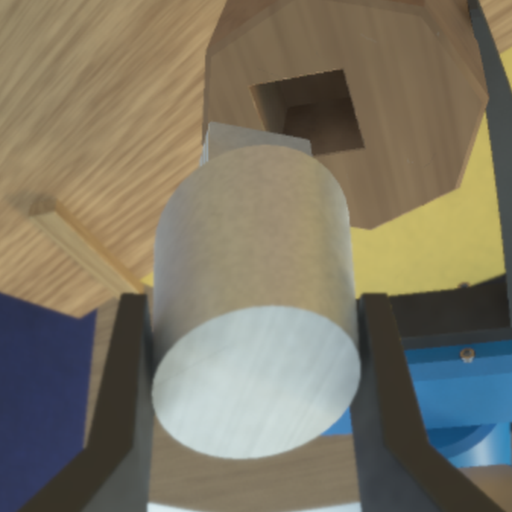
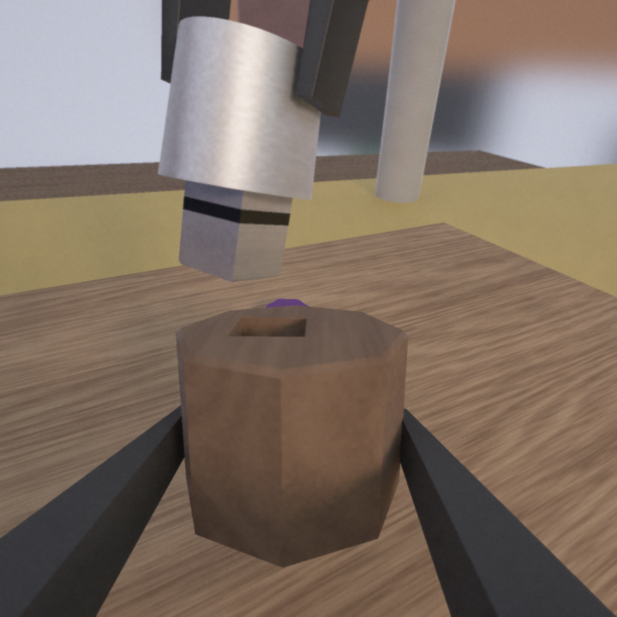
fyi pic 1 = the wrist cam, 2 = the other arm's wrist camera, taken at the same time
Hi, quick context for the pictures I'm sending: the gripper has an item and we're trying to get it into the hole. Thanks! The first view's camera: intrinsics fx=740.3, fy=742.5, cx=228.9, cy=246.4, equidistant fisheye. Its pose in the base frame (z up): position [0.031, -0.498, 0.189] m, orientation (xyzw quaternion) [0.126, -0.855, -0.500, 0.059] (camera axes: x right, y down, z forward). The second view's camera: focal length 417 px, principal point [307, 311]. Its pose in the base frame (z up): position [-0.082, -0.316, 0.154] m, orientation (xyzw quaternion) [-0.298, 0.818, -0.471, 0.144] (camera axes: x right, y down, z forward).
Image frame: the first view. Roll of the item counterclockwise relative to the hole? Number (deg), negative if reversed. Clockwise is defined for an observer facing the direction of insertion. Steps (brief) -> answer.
Across its leading end, its midline runs from [202, 159] to [293, 175]
Matched to the hole, that would run from [204, 179] to [293, 155]
So it's rolled about 32° clockwise
=> -32
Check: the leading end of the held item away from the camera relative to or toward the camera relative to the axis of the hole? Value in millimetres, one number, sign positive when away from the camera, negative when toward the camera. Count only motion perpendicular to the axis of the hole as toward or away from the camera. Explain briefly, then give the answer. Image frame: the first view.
The first view: leading end at [248, 167], hole at [307, 117]
The second view: leading end at [230, 270], hole at [269, 325]
Let g be the gap along the axis, d the offset away from the first view's camera, and s the offset to the right in the first view
s ≈ -9.8 mm
In the first view it looks 11.6 mm out along the axis: 0.57 g + 0.82 d + 0.05 s = 11.6
In the second view it looks 15.3 mm out along the axis: 0.97 g - 0.22 d - 0.14 s = 15.3
Solving: g = 15.3 mm, d = 4.1 mm
=> 4.1
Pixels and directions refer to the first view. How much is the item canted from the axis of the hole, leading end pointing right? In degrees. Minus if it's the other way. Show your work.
Leading end at [248, 167]
50 mm back along its center line: [254, 376]
If it were straight, that would be at [195, 374]
The difference has a component of 57.8 px right
At about 6.69 px/mm, that's 57.8 / 6.69 = 8.6 mm
Its back end leans asin(8.6 / 50) = 10° that way, so its leading end points left
=> -10
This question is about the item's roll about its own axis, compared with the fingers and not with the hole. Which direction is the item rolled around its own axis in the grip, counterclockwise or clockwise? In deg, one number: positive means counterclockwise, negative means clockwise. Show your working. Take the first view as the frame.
Across its leading end, its midline runs from [202, 159] to [293, 175]
Square in the fingers, that would run from [201, 167] to [294, 167]
So it's rolled about 13° clockwise
=> -13
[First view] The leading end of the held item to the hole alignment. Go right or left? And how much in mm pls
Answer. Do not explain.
9.8 mm right
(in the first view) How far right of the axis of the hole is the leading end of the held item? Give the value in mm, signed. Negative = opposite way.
-9.8
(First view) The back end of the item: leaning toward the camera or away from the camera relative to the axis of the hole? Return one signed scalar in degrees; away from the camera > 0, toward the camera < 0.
-2
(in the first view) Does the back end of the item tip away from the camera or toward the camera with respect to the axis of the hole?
Toward
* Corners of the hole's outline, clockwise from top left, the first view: [248, 87], [342, 69], [364, 148], [276, 162]
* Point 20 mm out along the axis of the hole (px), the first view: [297, 177]
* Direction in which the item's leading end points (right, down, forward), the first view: [0.00, -0.70, 0.72]
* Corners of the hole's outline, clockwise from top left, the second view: [240, 316], [306, 317], [304, 336], [226, 335]
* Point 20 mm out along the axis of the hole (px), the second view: [268, 253]
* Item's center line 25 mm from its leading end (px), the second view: [242, 175]
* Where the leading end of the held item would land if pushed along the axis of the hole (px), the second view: [232, 324]
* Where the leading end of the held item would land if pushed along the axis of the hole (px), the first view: [259, 123]
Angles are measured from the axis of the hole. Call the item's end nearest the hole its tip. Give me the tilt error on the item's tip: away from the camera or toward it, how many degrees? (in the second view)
Away from the camera, 4°
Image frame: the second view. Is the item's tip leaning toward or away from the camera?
It's leaning away from the camera.
